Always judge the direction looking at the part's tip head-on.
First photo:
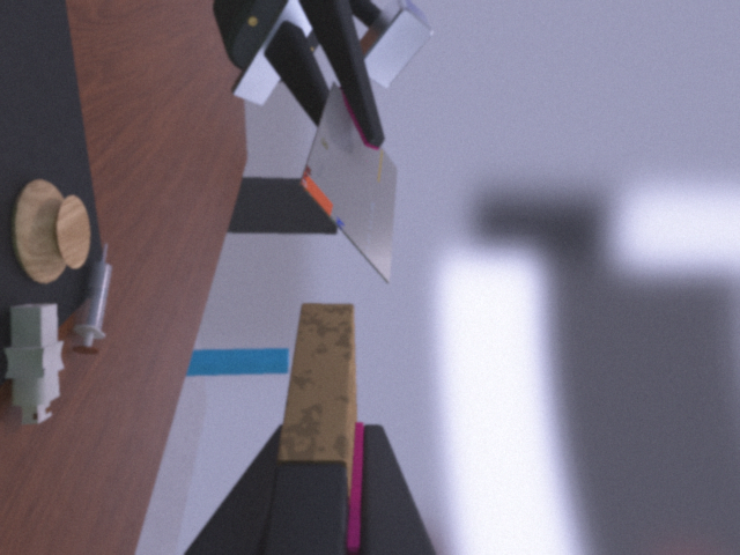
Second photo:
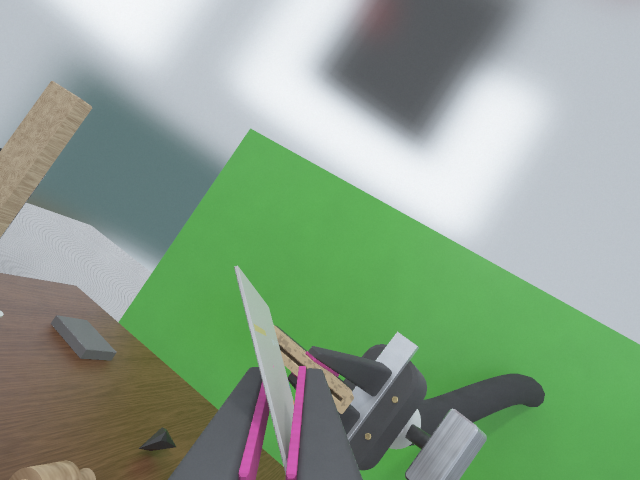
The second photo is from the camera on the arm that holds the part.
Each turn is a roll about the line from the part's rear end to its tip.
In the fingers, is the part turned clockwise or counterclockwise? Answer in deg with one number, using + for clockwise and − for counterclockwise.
+18
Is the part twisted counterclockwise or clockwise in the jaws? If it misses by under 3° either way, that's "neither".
clockwise
